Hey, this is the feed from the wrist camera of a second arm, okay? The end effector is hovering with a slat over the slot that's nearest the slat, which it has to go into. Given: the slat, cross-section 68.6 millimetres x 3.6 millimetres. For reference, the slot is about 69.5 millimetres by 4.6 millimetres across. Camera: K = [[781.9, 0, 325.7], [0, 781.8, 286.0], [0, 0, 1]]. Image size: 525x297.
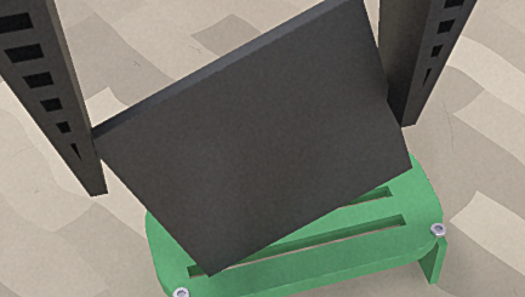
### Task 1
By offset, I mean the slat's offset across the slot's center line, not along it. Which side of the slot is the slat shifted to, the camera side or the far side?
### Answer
The far side, 1.7 mm.

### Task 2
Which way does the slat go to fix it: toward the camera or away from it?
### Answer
Toward the camera, 1.7 mm.

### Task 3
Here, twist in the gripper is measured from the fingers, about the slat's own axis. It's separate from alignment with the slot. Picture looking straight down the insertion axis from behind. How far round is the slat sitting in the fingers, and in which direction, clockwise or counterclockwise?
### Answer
5° counterclockwise

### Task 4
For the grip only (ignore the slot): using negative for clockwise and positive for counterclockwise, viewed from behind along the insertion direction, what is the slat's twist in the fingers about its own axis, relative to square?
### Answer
5°

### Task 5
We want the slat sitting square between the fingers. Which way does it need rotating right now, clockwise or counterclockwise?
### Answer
It needs rotating clockwise, by 5°.

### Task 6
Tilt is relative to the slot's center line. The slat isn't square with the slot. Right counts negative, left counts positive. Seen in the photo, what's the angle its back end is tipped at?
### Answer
17°

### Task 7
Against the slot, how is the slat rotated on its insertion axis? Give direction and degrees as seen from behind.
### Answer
Anticlockwise 5°

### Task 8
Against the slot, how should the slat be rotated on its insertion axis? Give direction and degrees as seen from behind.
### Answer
Clockwise 5°

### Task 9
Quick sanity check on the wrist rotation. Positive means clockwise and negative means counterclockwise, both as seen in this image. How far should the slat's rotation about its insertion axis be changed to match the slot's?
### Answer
5°

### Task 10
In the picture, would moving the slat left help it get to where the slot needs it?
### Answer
Yes

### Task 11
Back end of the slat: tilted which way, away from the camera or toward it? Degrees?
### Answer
Toward the camera, 8°

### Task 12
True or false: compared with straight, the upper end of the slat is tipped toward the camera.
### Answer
True
